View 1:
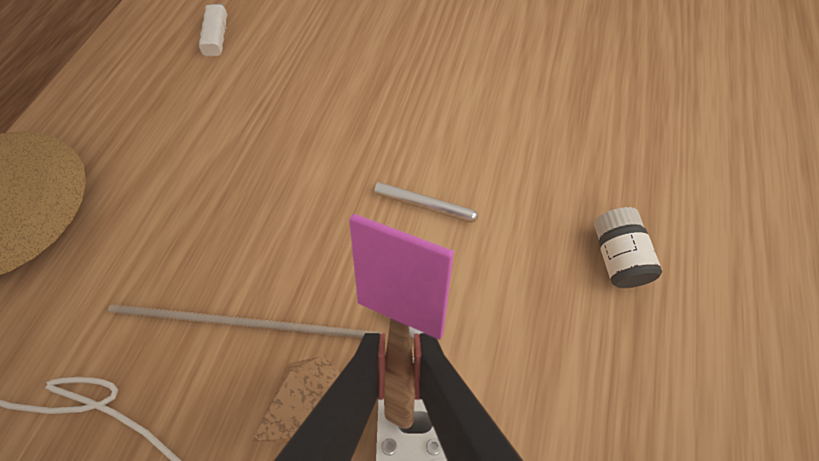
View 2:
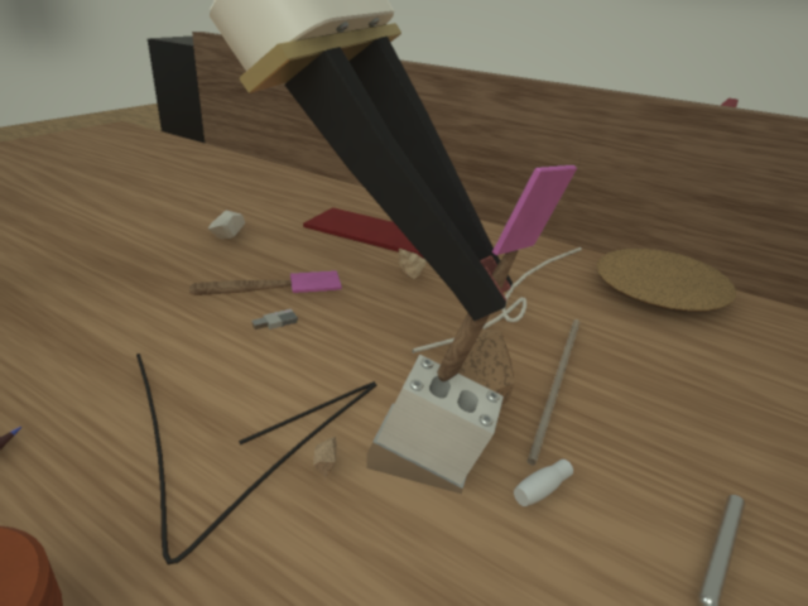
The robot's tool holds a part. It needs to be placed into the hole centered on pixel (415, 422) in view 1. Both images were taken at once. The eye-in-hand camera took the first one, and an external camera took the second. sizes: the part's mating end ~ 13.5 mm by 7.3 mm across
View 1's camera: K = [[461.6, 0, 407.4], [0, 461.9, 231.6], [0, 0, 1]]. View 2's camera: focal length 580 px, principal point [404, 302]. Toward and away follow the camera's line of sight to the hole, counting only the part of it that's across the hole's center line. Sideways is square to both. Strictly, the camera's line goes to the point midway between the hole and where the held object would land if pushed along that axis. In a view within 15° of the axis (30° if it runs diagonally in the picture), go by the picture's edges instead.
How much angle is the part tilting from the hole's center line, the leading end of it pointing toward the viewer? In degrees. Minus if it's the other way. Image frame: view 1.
0

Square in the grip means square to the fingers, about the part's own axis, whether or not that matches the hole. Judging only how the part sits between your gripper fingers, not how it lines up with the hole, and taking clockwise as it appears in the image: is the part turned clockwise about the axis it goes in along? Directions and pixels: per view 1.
Yes

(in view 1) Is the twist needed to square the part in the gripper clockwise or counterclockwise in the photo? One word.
counterclockwise

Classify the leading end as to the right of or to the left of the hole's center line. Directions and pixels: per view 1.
Left

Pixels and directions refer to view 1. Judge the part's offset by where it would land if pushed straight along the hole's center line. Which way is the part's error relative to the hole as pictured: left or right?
Left

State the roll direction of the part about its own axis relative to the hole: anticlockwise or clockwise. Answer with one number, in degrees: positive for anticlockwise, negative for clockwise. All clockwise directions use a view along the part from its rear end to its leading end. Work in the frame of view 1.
-27
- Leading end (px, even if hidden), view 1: [398, 420]
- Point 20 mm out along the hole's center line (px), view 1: [416, 402]
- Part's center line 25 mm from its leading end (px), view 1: [399, 395]
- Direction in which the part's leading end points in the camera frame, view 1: [-0.02, 0.70, 0.71]
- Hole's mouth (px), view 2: [440, 387]
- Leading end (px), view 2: [444, 377]
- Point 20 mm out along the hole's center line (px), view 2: [455, 358]
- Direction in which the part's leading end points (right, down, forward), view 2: [-0.34, 0.77, 0.54]
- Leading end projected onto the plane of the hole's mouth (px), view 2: [443, 379]
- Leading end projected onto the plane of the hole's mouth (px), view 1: [398, 421]
